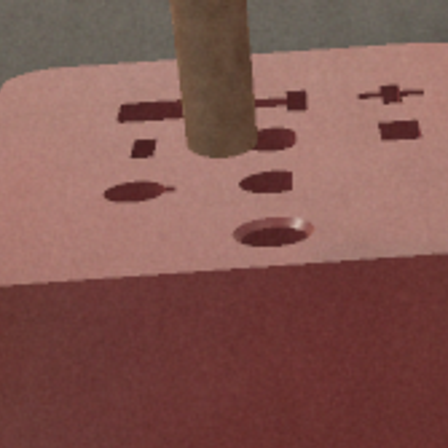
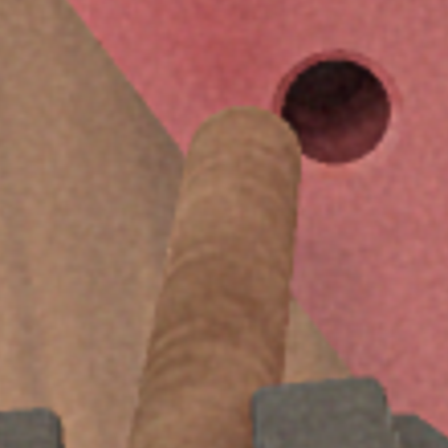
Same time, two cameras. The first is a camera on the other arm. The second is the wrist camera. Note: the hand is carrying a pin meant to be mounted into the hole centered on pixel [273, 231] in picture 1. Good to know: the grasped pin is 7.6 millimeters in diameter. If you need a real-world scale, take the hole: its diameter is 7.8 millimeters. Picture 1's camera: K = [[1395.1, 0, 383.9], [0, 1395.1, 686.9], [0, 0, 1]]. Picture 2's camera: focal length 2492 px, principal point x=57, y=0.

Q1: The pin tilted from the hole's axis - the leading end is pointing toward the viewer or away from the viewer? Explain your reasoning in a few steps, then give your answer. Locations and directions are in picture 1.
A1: If it were straight, the pin would be seen about 73° from end-on
It's seen about 65° from end-on
Its tail end leans 73 - 65 = 8° toward the viewer, so its leading end points away from the viewer
Answer: Away
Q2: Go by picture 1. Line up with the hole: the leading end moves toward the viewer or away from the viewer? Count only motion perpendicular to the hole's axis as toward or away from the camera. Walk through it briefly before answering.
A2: Picture 1: leading end at x=222, y=141, hole at x=273, y=231
Picture 2: leading end at x=244, y=159, hole at x=337, y=115
Let g be the gap along the axis, d the offset away from picture 1's camera, and s the offset to the right in picture 1
s ≈ -4.6 mm
In picture 1 it looks 9.5 mm out along the axis: 0.94 g + 0.34 d = 9.5
In picture 2 it looks -6.7 mm across the axis (right is positive): 0.94 d + 0.35 s = -6.7
Solving: g = 12.1 mm, d = -5.4 mm
Answer: Away
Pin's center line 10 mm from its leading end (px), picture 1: x=212, y=45
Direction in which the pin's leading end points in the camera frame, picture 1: [0.01, 0.69, 0.72]
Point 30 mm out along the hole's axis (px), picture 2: x=379, y=241
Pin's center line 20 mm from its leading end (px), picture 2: x=226, y=283
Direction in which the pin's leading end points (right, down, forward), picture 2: [0.12, -0.31, 0.94]
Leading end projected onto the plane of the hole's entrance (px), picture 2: x=236, y=113
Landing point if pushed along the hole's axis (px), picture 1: x=235, y=252
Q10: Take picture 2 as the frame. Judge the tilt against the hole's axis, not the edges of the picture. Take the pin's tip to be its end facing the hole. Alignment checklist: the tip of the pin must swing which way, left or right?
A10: left
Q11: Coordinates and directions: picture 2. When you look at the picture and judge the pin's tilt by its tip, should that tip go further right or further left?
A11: The tip should go further left.
